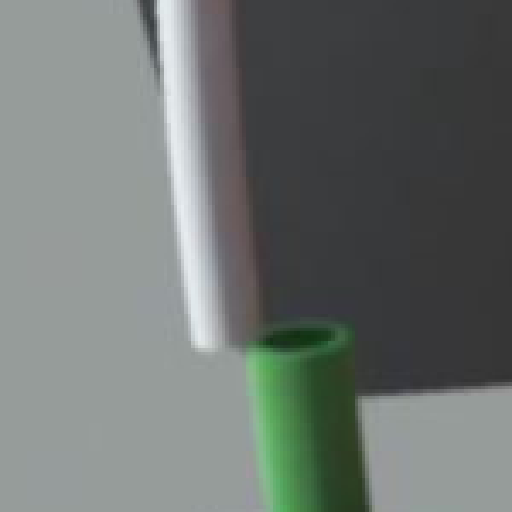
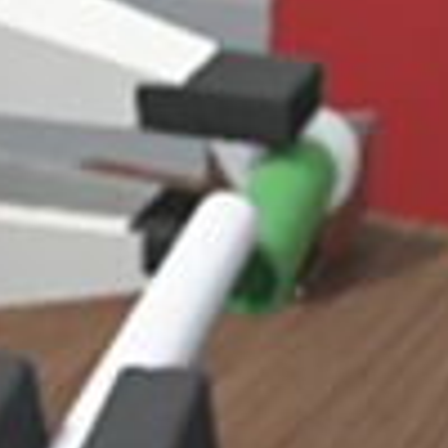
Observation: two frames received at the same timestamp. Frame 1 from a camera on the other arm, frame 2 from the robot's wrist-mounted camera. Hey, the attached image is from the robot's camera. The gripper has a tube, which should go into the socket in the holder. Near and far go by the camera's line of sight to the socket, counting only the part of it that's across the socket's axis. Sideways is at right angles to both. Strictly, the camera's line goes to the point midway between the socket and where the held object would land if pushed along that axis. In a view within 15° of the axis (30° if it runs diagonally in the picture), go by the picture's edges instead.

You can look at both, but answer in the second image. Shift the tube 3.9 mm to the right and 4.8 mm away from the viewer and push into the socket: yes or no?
Yes. It's already straight, so go ahead.
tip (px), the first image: [229, 338]
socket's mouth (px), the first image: [298, 337]
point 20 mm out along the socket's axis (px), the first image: [278, 106]
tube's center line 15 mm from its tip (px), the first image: [208, 167]
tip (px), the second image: [228, 223]
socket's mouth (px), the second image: [243, 278]
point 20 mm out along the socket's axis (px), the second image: [192, 377]
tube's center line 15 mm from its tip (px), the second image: [191, 288]
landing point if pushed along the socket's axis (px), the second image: [228, 222]
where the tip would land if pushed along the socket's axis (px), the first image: [229, 340]
